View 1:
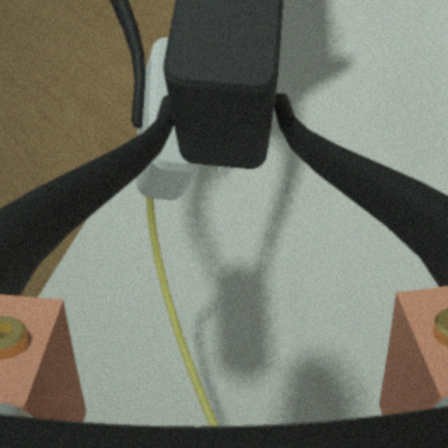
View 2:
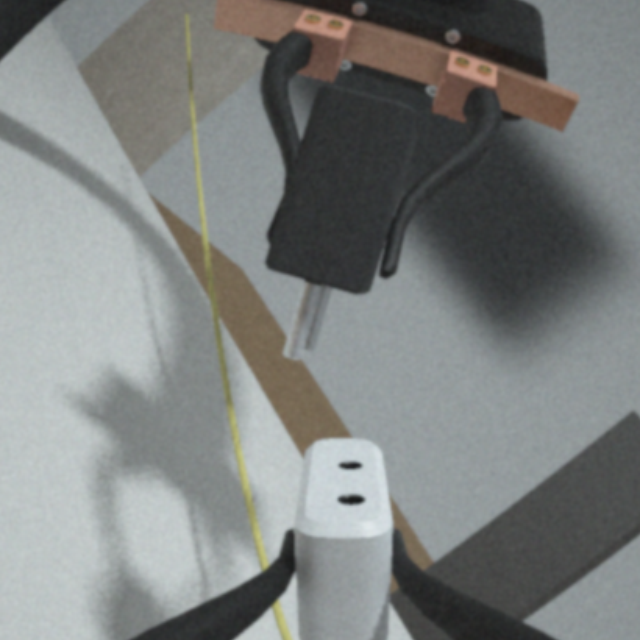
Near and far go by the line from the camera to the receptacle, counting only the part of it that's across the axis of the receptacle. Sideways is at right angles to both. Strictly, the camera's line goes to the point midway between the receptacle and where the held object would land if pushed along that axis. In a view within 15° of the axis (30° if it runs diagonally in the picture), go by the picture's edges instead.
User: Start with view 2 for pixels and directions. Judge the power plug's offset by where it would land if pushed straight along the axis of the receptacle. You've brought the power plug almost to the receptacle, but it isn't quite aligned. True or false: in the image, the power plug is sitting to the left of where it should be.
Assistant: True
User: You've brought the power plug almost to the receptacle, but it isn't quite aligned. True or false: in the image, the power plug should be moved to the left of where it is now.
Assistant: False
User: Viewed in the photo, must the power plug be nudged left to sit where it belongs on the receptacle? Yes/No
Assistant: No
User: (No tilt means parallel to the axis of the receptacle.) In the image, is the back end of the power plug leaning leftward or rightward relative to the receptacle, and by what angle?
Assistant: Rightward, 17°
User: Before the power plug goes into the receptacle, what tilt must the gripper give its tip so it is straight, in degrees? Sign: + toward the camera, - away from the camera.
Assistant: -3°
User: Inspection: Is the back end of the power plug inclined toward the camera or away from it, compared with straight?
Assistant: The back end is inclined 3° away from the camera.
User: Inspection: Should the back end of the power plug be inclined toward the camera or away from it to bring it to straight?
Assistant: The back end should be inclined 3° toward the camera.
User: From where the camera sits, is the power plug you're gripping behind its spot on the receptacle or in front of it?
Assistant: Behind
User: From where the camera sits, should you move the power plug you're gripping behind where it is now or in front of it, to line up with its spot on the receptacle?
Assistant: In front
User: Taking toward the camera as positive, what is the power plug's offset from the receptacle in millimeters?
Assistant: -29.2 mm
